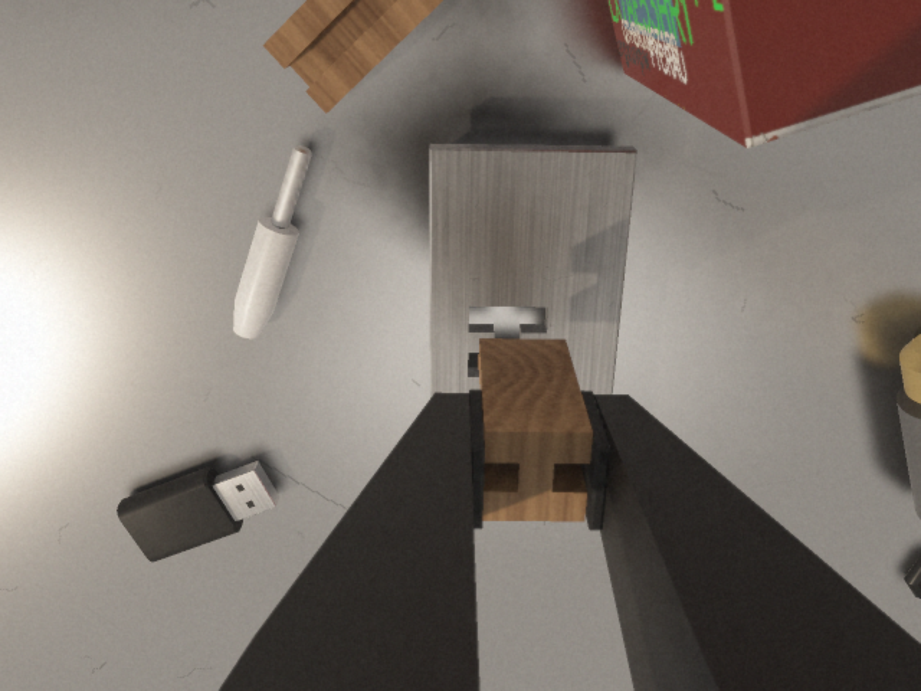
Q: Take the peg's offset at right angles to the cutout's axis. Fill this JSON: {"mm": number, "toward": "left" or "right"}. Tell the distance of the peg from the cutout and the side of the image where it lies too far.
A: {"mm": 1.7, "toward": "right"}
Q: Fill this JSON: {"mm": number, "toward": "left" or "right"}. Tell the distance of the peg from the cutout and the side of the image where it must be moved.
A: {"mm": 1.7, "toward": "left"}
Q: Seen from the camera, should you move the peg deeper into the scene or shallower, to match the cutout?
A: Deeper
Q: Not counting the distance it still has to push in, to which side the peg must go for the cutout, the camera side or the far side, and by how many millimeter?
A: To the far side, 1.8 mm.
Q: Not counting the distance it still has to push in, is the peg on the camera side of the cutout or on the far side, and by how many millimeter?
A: On the camera side, 1.8 mm.
